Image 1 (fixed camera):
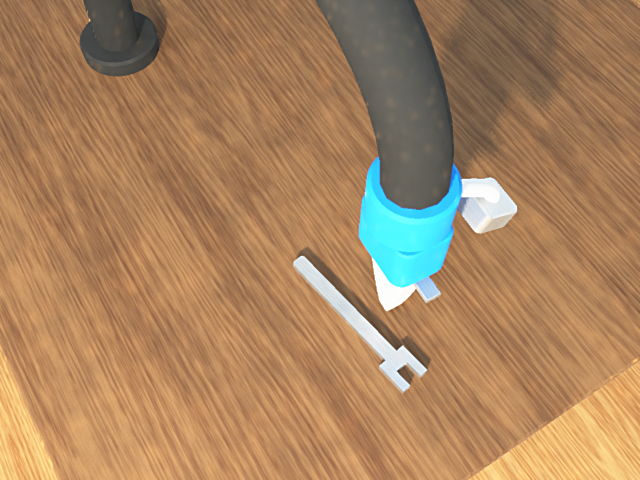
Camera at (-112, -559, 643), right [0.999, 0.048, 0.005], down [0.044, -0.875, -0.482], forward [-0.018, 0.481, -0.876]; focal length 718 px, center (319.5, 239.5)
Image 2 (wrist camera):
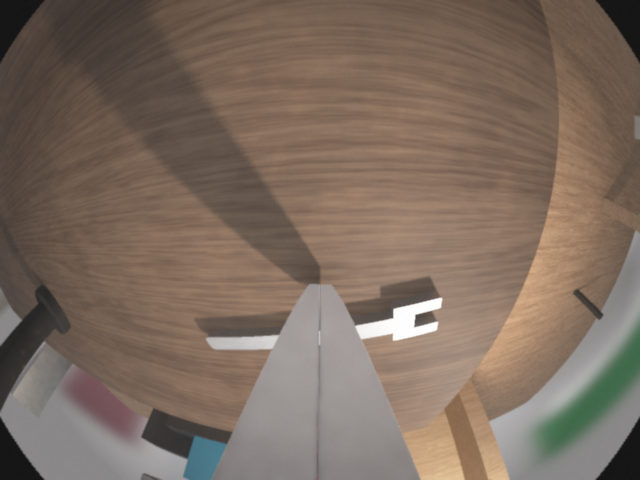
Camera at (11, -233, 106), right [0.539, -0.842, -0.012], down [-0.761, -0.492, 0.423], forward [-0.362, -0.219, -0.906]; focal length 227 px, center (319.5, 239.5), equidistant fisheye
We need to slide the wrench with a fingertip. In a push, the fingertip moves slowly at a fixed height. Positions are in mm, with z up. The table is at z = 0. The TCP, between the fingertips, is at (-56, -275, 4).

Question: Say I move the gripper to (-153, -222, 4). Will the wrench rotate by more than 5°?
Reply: No.

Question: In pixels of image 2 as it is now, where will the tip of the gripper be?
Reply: (197, 336)
